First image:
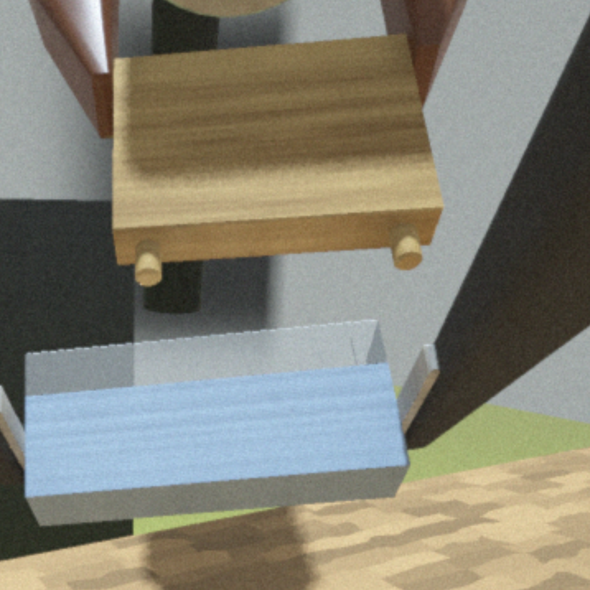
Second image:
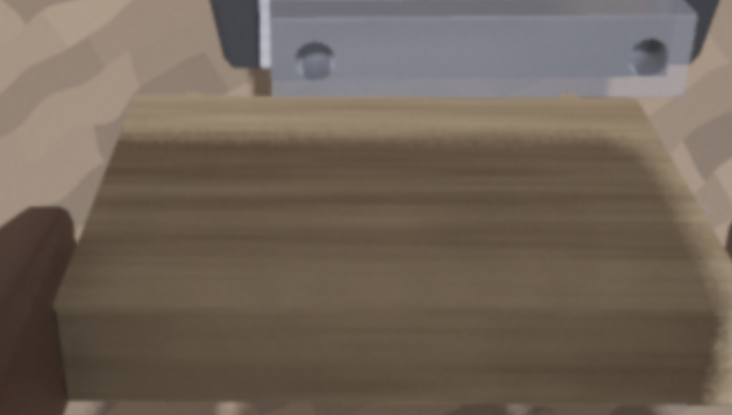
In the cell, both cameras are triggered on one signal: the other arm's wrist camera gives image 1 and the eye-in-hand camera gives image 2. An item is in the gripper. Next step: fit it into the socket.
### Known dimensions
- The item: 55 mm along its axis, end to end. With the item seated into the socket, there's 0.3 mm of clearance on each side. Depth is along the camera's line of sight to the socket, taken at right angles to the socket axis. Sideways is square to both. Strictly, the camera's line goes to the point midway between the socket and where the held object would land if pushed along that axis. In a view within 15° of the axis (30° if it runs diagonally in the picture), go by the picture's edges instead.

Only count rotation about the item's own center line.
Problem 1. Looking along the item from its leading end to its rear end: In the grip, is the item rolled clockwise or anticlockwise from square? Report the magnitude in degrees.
0 degrees
